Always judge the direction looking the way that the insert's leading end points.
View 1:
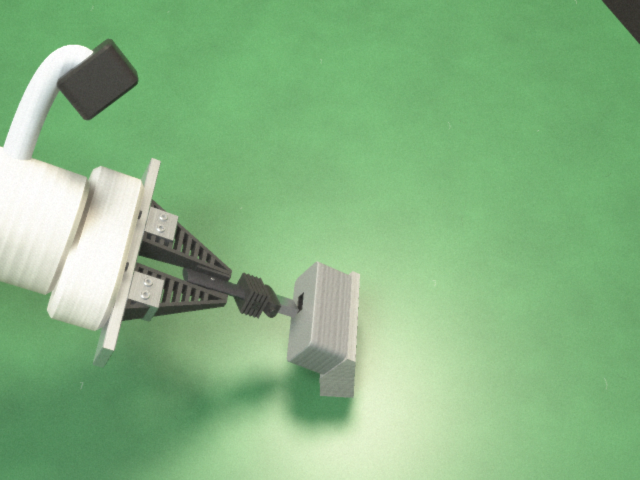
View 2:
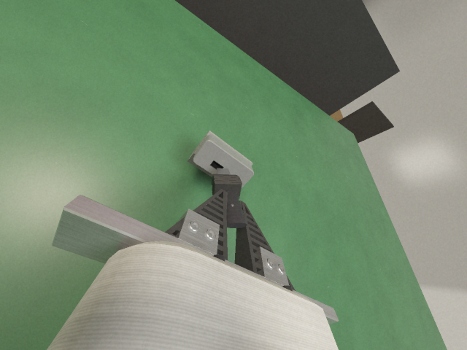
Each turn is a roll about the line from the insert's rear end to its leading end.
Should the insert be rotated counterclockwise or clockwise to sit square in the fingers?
Clockwise

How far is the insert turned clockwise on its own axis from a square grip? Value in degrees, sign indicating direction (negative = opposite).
-31
